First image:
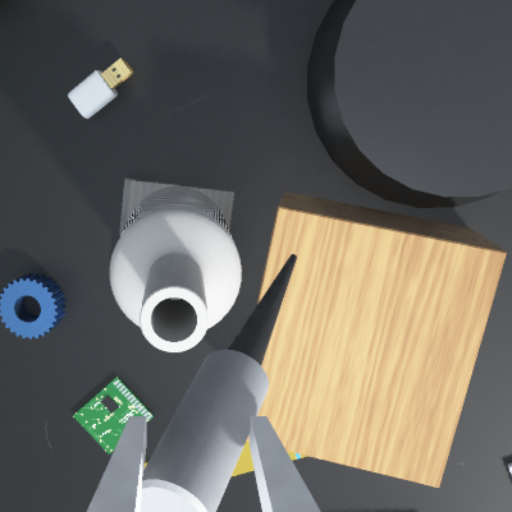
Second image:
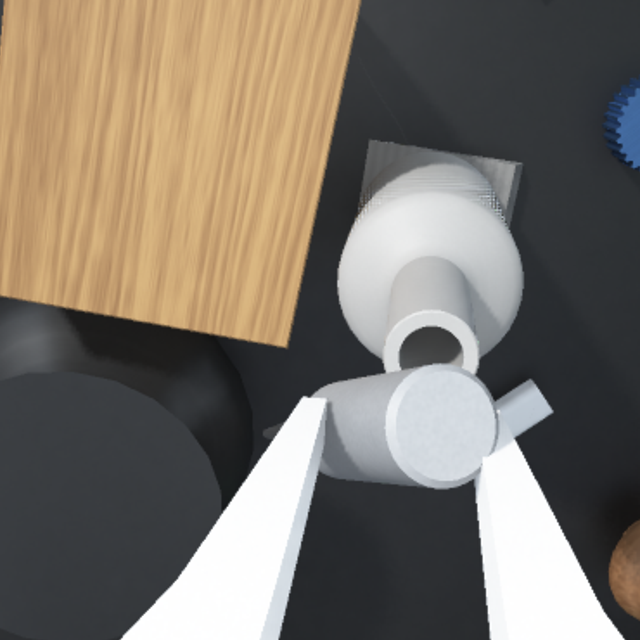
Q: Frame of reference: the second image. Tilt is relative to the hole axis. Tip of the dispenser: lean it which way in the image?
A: Right
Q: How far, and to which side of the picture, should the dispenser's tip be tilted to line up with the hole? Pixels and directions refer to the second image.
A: 18° to the right
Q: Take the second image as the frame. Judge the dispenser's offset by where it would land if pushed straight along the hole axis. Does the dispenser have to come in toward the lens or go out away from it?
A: in
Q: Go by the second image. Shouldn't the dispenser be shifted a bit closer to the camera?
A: Yes
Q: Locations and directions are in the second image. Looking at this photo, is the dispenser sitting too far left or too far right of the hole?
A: It's sitting too far left.
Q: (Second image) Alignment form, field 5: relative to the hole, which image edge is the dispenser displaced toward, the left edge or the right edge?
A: Left edge
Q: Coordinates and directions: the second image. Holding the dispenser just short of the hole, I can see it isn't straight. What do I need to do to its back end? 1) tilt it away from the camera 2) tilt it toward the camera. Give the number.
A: 1
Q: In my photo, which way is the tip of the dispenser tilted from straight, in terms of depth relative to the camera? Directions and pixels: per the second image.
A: Away from the camera
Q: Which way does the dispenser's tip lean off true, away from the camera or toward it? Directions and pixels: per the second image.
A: Away
